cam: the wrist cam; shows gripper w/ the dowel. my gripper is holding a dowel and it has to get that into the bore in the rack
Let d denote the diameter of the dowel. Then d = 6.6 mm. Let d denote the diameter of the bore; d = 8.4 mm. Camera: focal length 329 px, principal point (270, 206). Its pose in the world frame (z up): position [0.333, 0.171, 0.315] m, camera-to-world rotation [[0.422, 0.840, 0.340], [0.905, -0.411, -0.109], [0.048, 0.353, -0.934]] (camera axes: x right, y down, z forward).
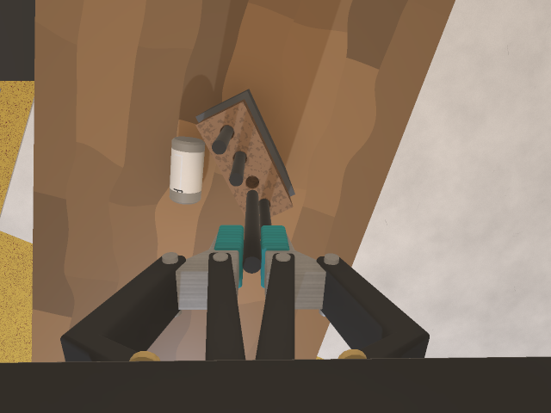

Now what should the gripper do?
It's lined up and straight, so push it straight in.
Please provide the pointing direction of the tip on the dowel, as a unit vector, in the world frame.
[0.00, 0.00, -1.00]
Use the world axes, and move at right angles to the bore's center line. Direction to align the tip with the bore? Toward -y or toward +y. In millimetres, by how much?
-y, 0.1 mm
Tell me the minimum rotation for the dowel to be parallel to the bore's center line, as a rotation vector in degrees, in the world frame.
[0, 0, 0]
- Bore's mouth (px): (252, 182)
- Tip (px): (252, 195)
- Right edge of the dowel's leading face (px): (258, 195)
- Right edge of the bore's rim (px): (259, 182)
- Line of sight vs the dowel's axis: 19°
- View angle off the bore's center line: 16°
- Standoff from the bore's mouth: 25.8 mm
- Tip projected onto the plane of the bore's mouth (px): (252, 182)
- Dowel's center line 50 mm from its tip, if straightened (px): (251, 234)
